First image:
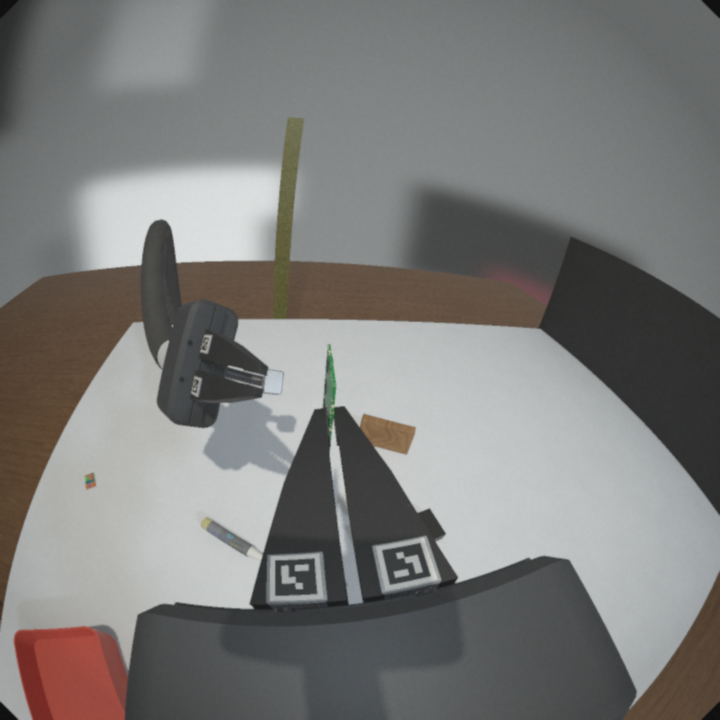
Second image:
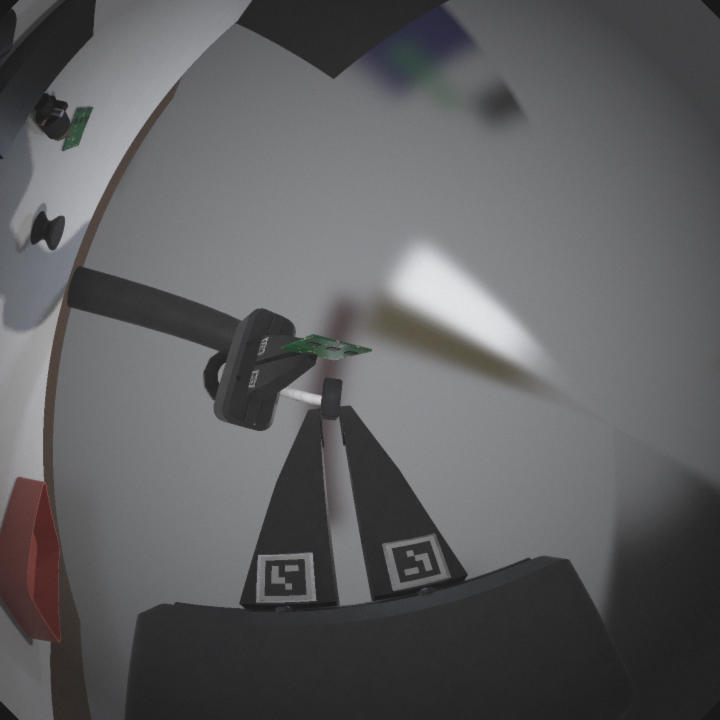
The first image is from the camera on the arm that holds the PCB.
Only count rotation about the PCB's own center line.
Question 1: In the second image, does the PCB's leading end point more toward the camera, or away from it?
toward
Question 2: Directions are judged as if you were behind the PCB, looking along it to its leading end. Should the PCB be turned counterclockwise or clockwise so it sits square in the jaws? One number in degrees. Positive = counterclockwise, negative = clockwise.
9
